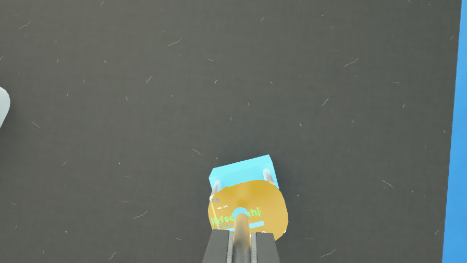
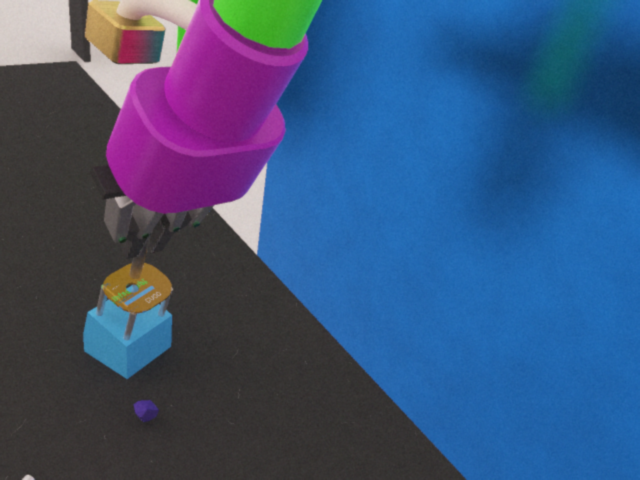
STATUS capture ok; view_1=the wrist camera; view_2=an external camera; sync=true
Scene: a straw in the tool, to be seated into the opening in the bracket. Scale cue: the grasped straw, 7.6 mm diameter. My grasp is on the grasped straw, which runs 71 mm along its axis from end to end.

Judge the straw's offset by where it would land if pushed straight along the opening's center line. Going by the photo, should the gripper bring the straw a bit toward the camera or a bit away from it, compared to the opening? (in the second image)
A bit toward the camera, 2.1 mm.
